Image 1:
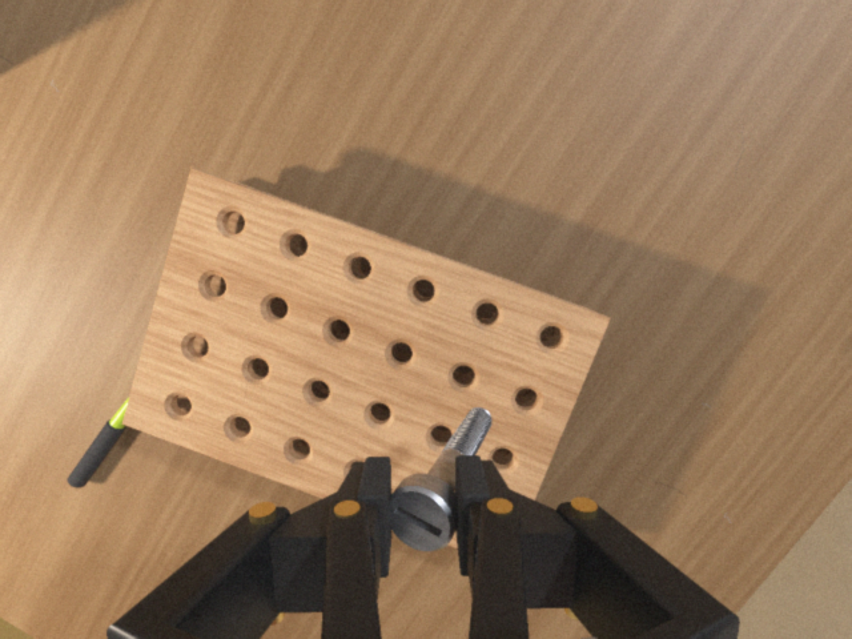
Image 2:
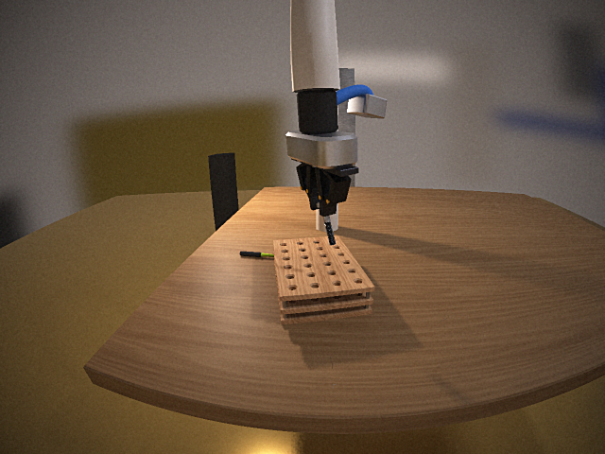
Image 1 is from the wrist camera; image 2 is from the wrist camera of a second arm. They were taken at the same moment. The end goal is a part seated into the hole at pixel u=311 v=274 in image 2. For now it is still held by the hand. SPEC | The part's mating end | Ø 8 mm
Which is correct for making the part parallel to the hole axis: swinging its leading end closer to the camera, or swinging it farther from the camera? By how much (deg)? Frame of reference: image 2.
Farther, 11.2°
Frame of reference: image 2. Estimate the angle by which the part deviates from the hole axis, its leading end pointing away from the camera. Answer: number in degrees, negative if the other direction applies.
-11.2
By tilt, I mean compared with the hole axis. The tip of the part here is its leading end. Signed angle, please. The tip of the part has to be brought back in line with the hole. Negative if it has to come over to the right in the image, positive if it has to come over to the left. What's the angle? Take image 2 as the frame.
13.4°
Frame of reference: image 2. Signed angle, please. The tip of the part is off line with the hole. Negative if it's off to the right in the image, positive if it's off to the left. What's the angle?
-13.4°
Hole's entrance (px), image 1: (441,437)
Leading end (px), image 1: (479,419)
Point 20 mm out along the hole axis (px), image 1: (438,459)
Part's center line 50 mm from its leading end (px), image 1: (420,517)
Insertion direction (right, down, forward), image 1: [0.07, -0.13, 0.99]
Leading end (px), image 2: (332,244)
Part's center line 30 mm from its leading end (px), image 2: (326,219)
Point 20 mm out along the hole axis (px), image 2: (311,259)
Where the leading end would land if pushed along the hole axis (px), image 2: (332,274)
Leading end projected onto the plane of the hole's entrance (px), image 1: (475,384)
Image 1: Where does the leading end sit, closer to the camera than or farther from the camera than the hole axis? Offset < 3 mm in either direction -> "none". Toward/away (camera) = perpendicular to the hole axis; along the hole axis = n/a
Closer
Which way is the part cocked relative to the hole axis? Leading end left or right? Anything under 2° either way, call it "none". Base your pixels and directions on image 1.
Right
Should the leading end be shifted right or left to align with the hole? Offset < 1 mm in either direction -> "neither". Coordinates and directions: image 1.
Left
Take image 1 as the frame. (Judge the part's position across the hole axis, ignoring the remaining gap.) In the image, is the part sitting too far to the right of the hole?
Yes
